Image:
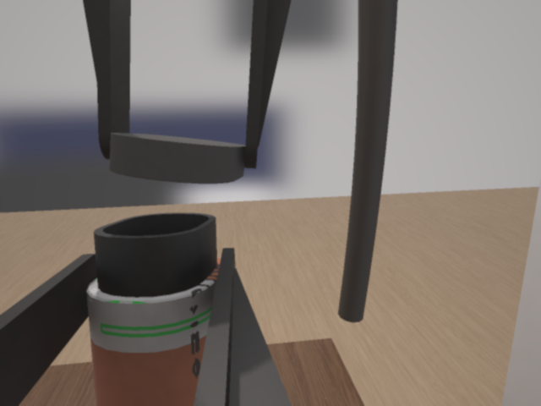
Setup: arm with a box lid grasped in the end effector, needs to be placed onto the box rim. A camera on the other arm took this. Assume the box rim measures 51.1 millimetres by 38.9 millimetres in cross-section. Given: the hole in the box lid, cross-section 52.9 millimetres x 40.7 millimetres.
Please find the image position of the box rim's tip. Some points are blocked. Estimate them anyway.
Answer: [160, 223]
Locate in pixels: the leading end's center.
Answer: [182, 172]
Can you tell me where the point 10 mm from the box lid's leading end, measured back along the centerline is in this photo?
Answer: [184, 145]
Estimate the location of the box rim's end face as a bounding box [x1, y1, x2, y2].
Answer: [93, 212, 215, 237]
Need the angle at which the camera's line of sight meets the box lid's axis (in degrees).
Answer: 83°
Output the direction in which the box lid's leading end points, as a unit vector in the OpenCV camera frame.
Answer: [-0.11, 0.98, 0.17]
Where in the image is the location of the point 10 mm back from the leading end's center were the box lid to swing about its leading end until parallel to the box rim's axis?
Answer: [181, 145]
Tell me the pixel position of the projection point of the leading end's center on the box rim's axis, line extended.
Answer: [157, 172]
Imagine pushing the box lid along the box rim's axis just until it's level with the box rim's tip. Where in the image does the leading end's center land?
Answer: [184, 223]
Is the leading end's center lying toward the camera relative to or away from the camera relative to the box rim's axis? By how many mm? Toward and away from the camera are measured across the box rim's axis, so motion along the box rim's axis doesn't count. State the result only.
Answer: toward, 4 mm
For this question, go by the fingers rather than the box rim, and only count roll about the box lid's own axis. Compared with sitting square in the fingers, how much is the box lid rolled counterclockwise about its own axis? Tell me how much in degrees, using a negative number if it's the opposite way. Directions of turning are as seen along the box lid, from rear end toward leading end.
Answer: -9
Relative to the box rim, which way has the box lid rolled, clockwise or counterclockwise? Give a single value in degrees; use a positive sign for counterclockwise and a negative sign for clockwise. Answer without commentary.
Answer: +1
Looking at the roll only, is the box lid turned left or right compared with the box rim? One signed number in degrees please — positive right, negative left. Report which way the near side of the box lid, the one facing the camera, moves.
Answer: +1
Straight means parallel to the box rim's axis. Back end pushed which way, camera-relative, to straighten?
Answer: Away from the camera.
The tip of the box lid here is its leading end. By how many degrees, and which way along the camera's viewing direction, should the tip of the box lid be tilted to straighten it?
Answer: 4° toward the camera
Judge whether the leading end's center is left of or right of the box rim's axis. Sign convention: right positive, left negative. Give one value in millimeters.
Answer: +9
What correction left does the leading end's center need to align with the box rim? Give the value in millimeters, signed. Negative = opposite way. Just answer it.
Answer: +9
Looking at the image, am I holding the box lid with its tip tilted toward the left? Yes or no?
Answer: Yes
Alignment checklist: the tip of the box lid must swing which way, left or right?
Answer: right
